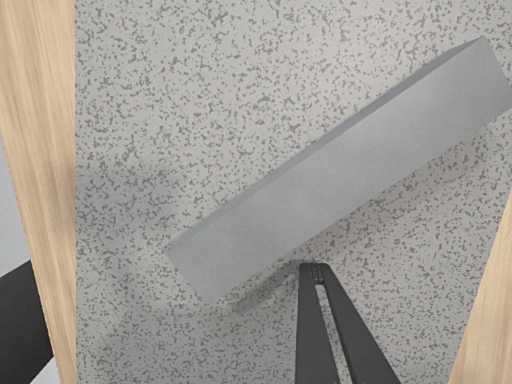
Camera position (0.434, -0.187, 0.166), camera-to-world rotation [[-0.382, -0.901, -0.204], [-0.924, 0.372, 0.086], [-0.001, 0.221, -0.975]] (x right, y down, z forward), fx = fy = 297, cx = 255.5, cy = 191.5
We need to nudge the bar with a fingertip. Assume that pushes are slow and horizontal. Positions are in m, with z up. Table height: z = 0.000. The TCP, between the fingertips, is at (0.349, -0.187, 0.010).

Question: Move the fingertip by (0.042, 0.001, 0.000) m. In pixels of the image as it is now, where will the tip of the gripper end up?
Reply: (285, 199)

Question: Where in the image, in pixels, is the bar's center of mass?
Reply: (326, 179)

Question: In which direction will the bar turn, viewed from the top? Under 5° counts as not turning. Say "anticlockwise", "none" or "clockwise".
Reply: clockwise
